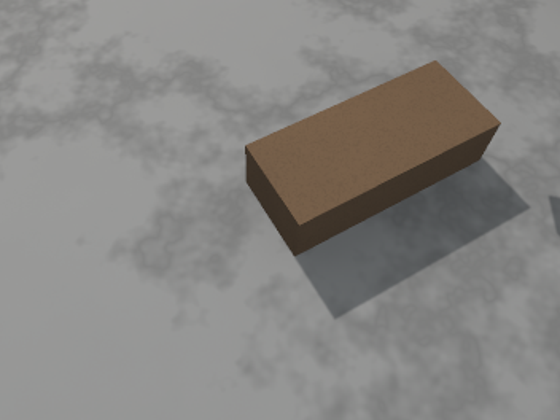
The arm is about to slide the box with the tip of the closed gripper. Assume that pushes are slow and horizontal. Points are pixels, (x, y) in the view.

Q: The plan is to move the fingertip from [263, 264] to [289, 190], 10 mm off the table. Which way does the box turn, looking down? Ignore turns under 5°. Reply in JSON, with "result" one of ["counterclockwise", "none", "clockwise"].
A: {"result": "clockwise"}
